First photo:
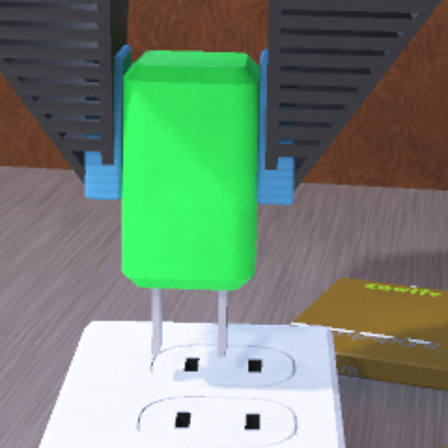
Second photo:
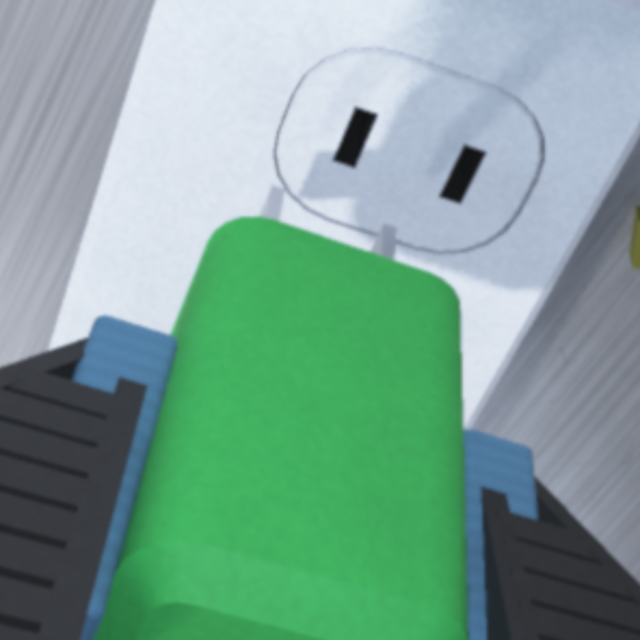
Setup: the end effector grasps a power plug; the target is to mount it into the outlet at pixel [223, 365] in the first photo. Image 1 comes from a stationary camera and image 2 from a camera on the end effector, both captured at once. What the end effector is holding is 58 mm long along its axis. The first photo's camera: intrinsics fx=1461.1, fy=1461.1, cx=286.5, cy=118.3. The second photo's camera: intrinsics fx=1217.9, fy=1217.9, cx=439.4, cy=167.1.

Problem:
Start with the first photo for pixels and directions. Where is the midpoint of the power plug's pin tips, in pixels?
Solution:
(189, 351)

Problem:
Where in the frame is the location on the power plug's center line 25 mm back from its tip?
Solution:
(191, 227)

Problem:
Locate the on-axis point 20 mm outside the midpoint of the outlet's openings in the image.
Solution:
(225, 269)

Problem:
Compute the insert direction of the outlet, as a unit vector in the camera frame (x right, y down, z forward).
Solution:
[-0.03, 0.98, 0.19]

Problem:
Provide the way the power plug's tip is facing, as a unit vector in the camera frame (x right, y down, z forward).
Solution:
[-0.03, 0.98, 0.19]

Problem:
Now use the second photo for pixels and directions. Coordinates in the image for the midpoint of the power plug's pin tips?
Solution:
(325, 226)

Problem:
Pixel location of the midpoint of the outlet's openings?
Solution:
(409, 156)

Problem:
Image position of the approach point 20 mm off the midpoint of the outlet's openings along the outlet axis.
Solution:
(404, 266)

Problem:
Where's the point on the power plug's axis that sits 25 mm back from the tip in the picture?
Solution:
(303, 384)

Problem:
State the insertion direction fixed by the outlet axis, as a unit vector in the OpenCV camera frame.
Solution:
[0.00, -0.54, 0.84]

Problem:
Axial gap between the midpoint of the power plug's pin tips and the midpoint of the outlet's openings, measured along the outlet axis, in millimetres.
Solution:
6 mm

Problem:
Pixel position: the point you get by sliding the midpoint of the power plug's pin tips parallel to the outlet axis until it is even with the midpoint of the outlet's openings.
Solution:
(329, 197)

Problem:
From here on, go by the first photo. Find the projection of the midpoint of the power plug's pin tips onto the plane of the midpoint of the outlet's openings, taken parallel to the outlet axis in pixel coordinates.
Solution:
(189, 379)

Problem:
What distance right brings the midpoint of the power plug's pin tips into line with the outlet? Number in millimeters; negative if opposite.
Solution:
7

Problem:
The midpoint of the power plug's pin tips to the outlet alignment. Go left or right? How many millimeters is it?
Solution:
7 mm right

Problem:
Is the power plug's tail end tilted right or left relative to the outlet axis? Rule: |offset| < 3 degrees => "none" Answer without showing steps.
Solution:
none

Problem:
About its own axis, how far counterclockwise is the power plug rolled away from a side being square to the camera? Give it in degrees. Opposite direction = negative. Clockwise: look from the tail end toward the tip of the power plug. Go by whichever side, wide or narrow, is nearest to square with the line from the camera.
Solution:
-4.0

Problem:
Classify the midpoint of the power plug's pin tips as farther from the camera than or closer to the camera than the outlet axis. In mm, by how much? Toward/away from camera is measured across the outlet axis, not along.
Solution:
8 mm closer
